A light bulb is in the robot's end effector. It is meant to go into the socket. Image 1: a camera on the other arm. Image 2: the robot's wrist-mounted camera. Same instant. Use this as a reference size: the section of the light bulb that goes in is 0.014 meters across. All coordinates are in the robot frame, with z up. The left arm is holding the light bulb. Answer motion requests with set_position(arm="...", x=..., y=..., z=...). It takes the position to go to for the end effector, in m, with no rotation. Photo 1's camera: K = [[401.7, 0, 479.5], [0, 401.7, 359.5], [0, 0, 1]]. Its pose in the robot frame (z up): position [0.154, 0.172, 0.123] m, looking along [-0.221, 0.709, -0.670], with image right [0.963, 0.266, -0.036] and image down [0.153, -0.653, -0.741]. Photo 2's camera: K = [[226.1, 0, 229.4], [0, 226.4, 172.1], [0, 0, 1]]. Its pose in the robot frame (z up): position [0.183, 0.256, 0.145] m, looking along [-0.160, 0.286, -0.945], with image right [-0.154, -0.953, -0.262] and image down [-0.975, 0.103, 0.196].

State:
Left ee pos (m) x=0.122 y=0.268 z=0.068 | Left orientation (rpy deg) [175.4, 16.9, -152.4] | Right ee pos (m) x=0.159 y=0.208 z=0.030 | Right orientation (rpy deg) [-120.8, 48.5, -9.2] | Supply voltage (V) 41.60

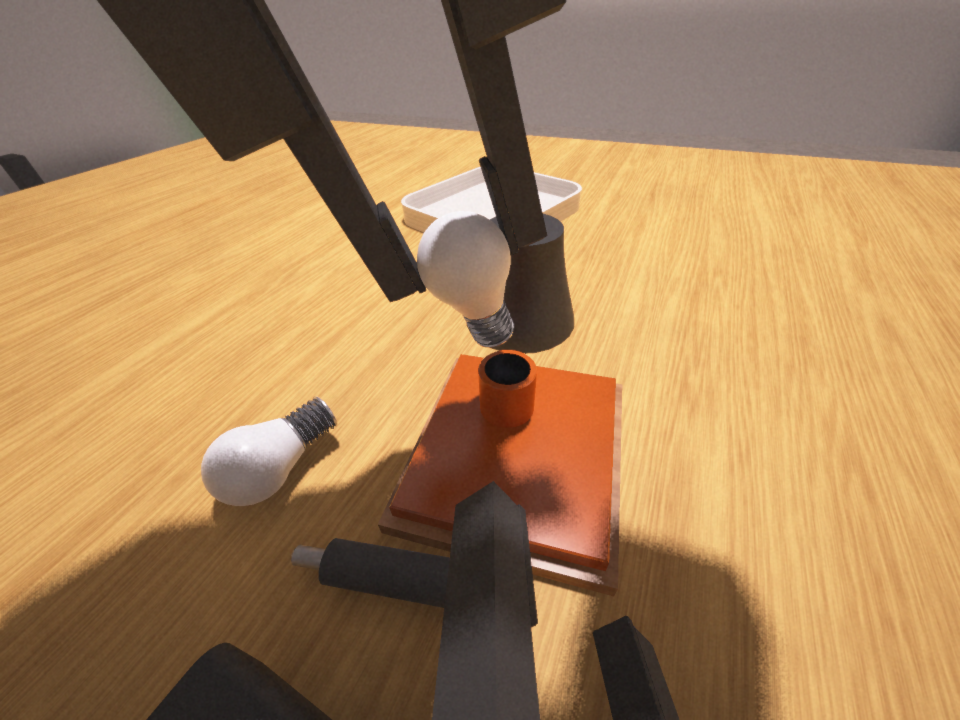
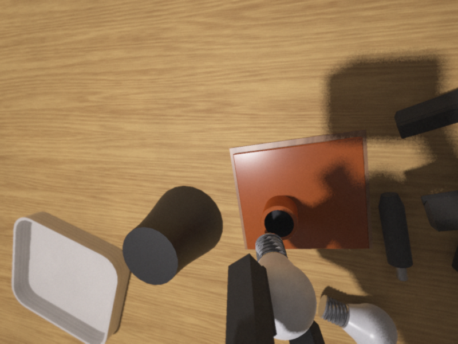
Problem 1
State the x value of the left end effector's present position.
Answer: 0.122 m
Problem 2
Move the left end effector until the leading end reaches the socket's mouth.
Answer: set_position(arm="left", x=0.128, y=0.263, z=0.057)
